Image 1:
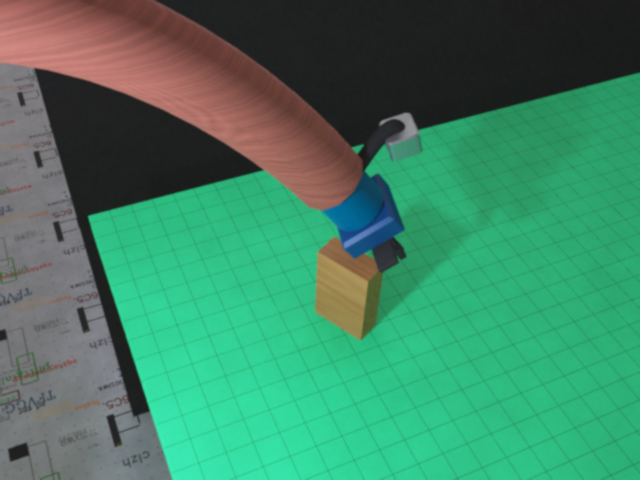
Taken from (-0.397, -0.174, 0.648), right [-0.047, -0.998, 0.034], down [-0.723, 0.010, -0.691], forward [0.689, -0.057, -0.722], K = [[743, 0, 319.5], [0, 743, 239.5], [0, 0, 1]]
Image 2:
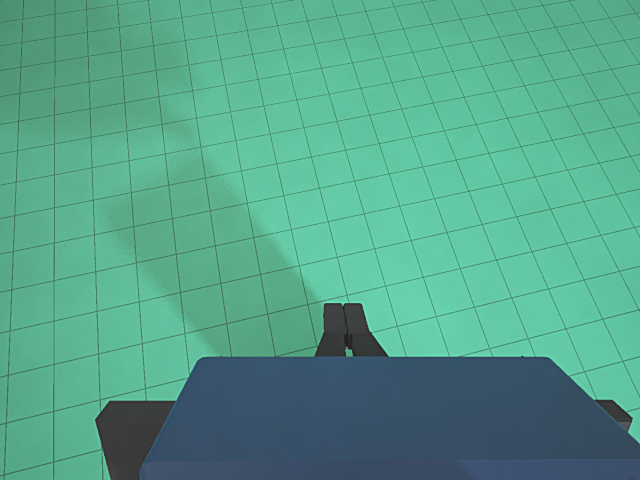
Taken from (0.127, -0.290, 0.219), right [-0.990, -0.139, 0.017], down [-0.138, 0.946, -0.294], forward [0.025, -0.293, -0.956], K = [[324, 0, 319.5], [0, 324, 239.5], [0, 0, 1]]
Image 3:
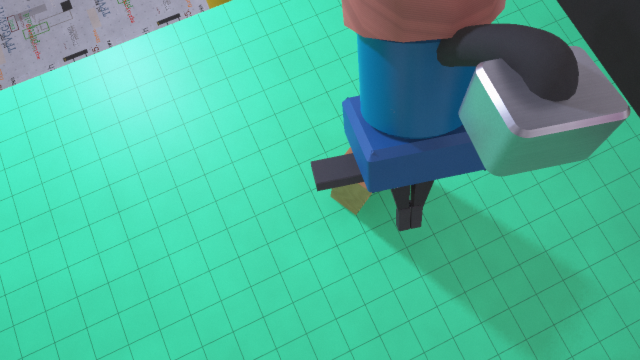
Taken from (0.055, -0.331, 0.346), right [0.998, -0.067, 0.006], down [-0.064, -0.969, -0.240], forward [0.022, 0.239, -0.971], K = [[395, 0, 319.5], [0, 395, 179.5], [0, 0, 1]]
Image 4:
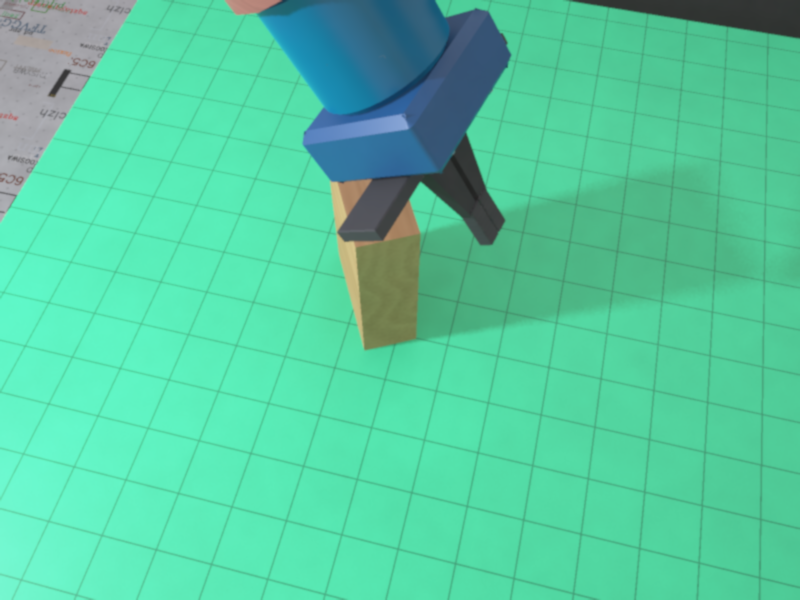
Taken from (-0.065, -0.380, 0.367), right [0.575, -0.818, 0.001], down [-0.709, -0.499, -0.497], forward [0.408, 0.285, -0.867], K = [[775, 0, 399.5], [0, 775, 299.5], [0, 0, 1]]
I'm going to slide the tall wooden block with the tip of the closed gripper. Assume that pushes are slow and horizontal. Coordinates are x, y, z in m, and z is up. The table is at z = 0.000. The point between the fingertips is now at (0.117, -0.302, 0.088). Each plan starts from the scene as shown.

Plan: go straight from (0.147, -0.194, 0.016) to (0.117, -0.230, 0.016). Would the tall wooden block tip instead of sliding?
No

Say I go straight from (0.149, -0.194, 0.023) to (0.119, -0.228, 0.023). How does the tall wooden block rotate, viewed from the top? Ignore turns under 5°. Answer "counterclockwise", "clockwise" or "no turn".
no turn

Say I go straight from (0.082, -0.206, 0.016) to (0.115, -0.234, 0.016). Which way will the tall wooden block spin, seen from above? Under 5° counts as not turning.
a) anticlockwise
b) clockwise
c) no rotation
b

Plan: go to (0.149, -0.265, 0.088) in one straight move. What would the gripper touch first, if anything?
Nothing

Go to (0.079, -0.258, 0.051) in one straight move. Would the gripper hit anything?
Yes.
